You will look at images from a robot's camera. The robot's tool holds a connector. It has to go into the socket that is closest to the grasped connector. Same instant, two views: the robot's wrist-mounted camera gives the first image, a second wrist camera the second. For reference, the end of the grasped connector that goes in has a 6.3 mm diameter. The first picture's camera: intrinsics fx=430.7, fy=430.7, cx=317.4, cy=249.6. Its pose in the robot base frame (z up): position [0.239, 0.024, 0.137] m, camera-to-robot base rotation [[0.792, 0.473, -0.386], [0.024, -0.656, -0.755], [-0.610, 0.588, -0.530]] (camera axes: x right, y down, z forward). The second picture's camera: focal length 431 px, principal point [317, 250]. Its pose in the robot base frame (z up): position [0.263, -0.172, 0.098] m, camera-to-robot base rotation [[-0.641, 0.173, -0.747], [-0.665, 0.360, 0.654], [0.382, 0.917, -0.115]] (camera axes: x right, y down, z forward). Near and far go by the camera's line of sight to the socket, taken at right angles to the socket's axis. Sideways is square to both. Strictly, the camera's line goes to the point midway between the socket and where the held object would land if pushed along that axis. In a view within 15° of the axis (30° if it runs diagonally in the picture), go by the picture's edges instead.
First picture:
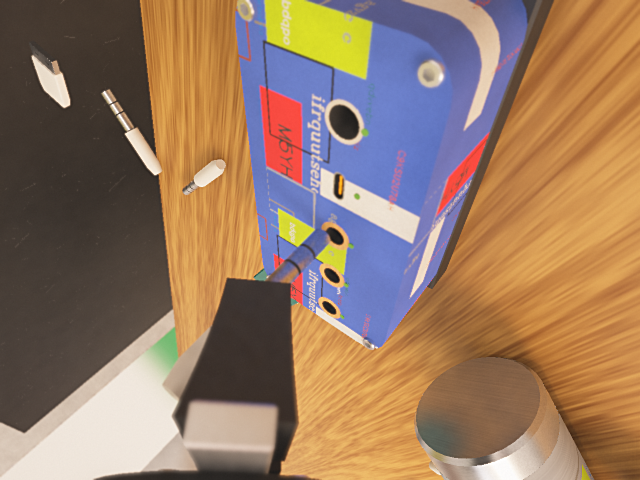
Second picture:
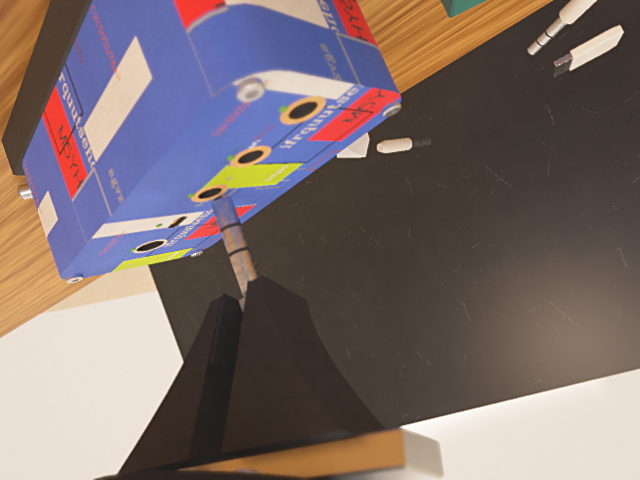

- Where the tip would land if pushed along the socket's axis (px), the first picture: [327, 231]
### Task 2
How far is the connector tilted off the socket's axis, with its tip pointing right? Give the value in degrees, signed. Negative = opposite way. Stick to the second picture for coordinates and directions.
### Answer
+2
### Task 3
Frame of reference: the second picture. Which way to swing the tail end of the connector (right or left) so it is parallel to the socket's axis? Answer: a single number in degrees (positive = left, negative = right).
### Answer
-2
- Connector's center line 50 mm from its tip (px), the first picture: [213, 349]
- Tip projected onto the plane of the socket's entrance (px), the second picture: [218, 192]
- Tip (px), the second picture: [220, 198]
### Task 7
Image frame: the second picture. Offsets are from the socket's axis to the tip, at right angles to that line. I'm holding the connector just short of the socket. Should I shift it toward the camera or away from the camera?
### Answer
I should shift it toward the camera.
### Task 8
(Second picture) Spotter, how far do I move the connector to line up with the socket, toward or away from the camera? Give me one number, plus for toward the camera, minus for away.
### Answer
+2.1 mm
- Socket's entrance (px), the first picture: [335, 236]
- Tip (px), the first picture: [323, 234]
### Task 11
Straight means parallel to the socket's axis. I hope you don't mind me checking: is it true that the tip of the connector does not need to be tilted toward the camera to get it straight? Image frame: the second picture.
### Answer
No
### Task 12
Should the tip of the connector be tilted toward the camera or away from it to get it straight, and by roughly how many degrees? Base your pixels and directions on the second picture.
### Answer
Toward the camera, 2°
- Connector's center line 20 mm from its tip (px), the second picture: [243, 262]
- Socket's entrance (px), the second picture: [209, 193]
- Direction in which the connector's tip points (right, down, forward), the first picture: [0.58, -0.61, 0.54]
